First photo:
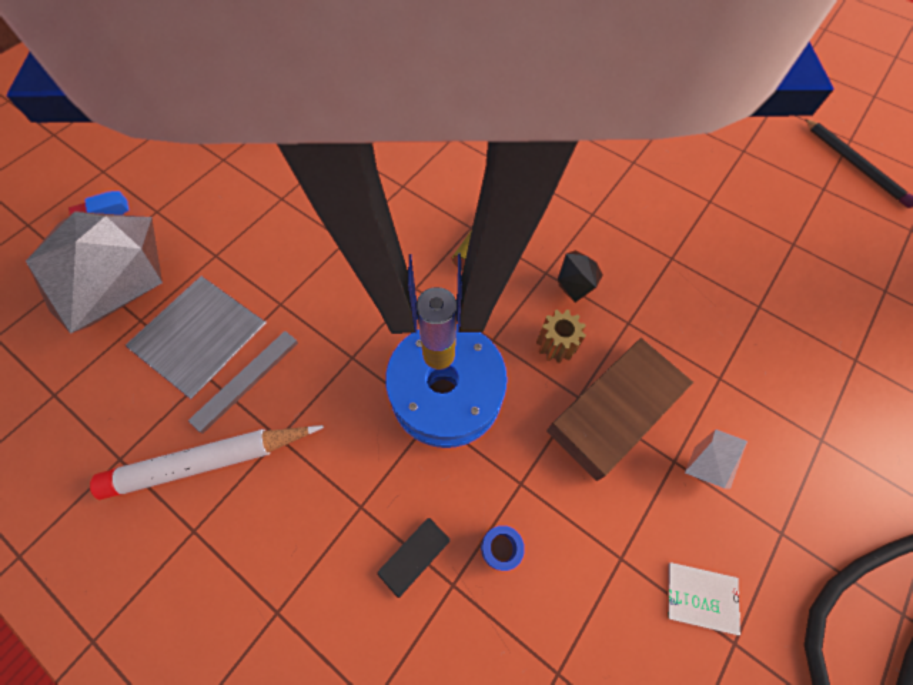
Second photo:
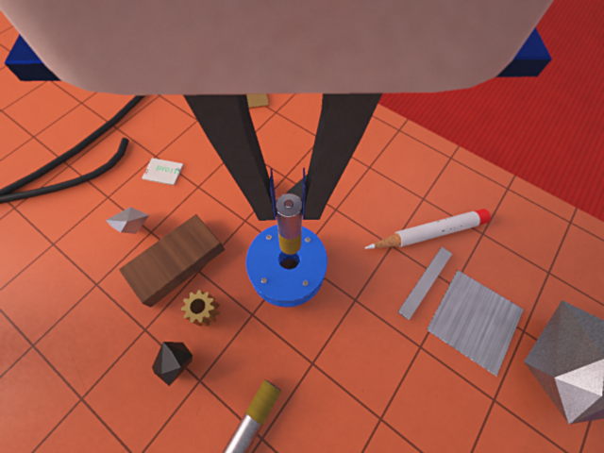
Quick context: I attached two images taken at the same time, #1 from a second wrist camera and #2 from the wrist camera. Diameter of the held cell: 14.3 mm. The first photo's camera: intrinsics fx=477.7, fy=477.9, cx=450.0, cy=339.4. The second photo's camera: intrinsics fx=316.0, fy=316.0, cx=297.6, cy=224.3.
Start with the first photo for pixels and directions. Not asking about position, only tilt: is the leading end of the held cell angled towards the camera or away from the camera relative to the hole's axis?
away
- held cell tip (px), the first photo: (438, 354)
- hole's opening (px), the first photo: (442, 378)
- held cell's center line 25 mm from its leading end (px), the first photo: (437, 332)
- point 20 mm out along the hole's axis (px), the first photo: (441, 362)
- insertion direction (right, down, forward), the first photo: [-0.01, 0.42, 0.91]
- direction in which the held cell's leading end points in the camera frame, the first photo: [-0.01, 0.37, 0.93]
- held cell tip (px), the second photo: (290, 244)
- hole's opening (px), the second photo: (289, 258)
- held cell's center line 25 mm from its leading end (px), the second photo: (289, 227)
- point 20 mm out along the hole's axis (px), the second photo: (288, 249)
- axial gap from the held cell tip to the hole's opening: 2.9 cm
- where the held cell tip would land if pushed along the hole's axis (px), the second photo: (291, 259)
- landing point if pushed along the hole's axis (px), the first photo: (439, 377)
